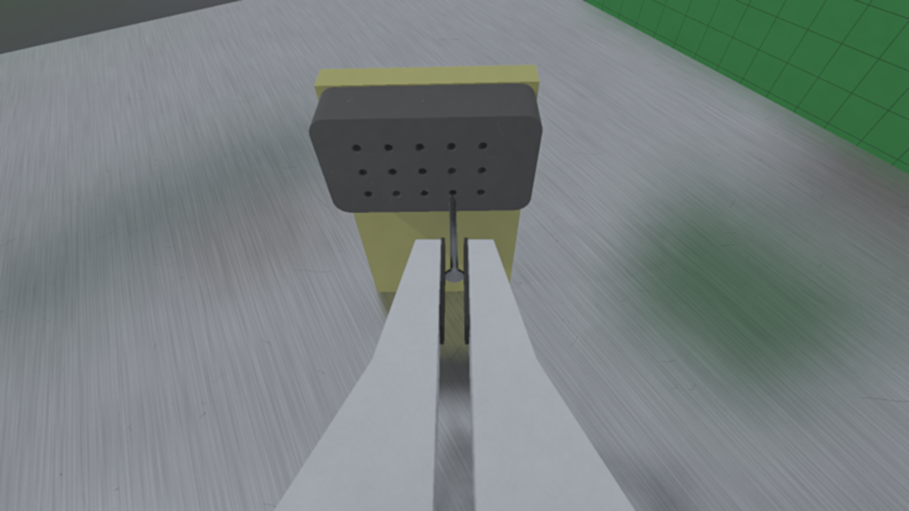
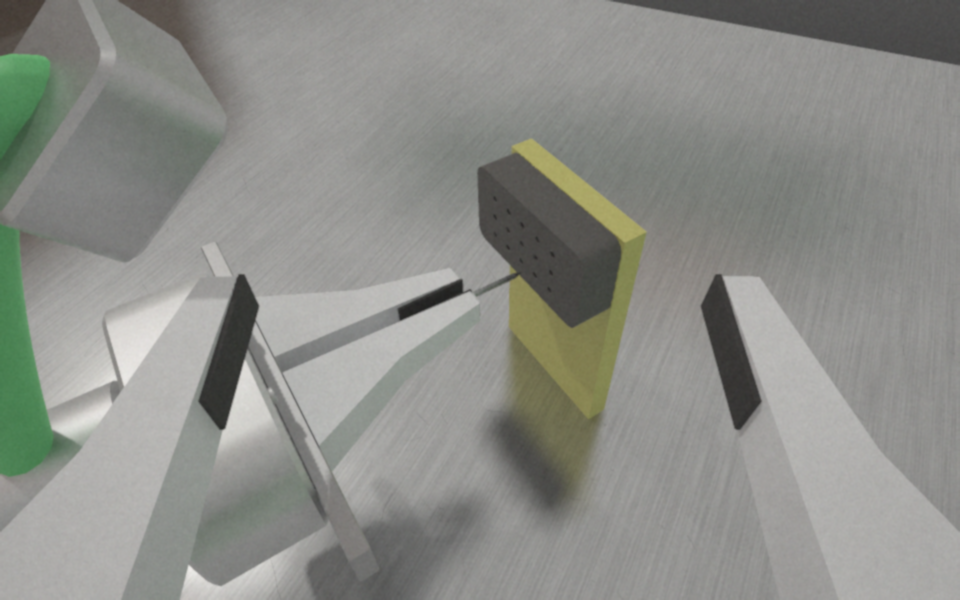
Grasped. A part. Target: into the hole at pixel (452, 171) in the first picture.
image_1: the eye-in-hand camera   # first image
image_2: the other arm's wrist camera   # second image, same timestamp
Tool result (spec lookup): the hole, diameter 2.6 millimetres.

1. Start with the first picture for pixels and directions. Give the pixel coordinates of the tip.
(452, 195)
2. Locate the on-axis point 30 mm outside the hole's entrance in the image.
(451, 245)
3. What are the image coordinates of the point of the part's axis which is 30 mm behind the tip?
(454, 271)
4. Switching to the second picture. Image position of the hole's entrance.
(535, 258)
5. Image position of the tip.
(521, 272)
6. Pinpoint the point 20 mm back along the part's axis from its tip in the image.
(477, 293)
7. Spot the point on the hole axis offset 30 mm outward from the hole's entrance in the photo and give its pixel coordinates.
(467, 290)
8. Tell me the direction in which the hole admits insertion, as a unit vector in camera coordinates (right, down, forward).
[0.85, -0.41, 0.34]
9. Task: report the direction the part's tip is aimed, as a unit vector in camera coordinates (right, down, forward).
[0.83, -0.40, 0.38]
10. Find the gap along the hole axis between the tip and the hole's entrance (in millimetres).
6.4 mm
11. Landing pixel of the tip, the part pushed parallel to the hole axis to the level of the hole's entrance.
(535, 265)
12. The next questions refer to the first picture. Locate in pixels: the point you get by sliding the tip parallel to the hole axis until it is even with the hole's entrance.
(452, 181)
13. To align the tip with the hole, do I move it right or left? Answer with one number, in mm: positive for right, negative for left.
-0.1
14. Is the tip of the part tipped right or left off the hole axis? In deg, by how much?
left, 1°
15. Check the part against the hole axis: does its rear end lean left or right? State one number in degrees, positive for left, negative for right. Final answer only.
-1
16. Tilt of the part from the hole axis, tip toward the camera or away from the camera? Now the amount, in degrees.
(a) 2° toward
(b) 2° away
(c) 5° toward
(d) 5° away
b
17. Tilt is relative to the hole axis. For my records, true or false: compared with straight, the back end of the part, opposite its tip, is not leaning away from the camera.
True
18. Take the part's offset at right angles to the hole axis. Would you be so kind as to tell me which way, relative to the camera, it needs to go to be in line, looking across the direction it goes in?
Toward the camera
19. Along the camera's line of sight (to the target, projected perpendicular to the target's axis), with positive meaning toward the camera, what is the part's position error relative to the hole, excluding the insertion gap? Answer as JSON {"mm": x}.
{"mm": -4.1}
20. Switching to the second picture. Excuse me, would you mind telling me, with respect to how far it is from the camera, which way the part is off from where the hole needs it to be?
Too far from the camera
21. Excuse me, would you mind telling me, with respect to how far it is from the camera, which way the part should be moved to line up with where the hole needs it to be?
Nearer the camera
